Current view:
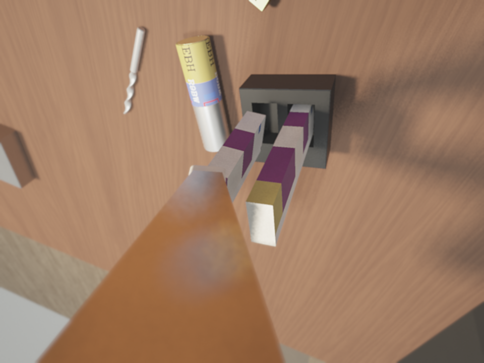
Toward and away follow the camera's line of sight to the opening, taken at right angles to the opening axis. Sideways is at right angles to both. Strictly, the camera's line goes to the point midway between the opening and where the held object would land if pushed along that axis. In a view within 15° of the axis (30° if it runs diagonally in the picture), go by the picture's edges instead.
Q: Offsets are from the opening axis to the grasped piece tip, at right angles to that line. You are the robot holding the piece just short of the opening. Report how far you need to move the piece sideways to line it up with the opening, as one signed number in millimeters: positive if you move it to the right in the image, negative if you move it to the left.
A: +3.1 mm
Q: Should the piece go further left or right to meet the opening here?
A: right
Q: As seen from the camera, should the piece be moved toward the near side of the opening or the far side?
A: far
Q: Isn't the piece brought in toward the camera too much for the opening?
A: Yes
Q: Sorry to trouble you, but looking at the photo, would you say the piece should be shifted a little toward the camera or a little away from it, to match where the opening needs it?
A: away
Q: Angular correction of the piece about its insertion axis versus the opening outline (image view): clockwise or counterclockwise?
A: counterclockwise
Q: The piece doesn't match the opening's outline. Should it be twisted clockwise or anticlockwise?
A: anticlockwise
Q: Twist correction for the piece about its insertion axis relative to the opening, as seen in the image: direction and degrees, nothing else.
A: counterclockwise 11°
